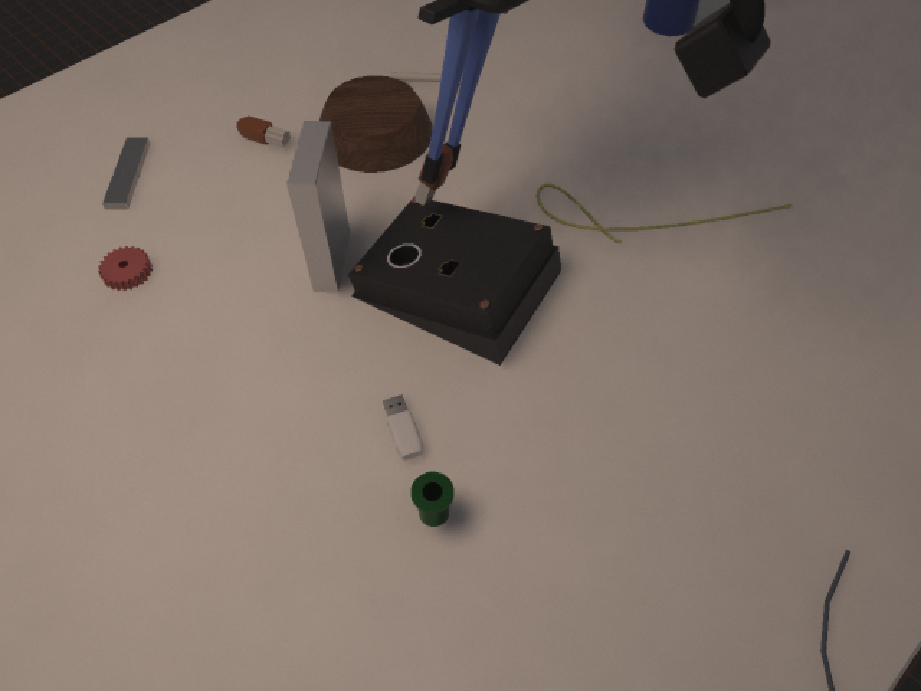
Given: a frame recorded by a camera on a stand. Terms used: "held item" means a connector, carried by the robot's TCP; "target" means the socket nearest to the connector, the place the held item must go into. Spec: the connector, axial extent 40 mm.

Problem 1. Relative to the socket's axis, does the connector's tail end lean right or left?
Right
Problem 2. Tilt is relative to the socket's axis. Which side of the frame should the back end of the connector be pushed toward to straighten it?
Left
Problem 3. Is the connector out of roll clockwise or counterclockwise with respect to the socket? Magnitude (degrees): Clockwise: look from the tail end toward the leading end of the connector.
Hard to tell from this view: probably between 24° clockwise and 6° counterclockwise. A closer look or another angle would help.
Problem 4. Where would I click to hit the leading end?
(423,199)
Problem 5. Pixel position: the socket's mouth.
(432,221)
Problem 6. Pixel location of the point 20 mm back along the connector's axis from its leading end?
(433,175)
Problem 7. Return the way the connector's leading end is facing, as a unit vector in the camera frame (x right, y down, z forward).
[-0.33, 0.63, 0.70]
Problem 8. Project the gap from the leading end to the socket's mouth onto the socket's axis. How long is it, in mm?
16.9 mm
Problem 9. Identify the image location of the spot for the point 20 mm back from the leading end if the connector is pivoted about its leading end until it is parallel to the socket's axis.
(416,174)
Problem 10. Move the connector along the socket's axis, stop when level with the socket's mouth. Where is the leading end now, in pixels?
(429,220)
